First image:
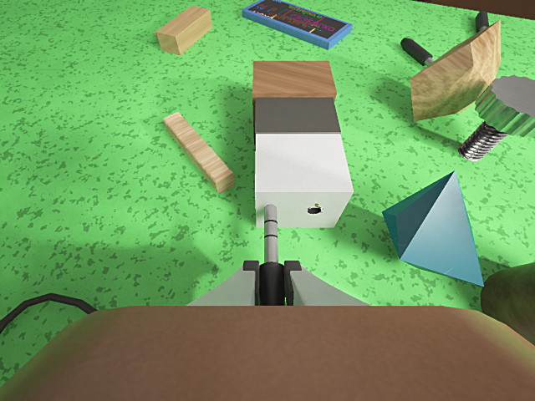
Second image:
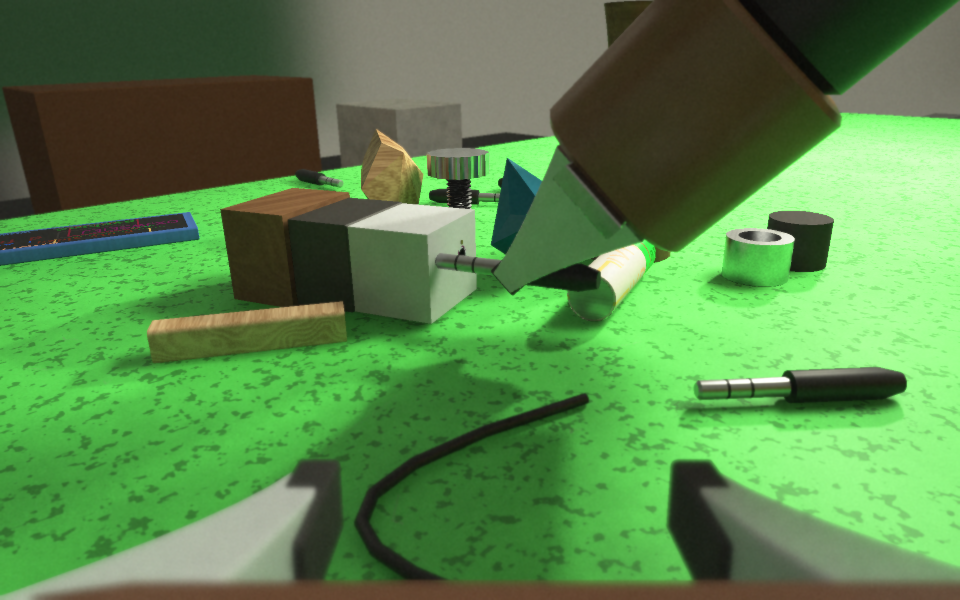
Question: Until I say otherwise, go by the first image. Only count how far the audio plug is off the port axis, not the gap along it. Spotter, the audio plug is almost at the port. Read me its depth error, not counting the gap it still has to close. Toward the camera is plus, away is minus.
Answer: +7.8 mm
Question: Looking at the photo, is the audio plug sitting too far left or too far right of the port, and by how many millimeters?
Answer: Too far left, 21.8 mm
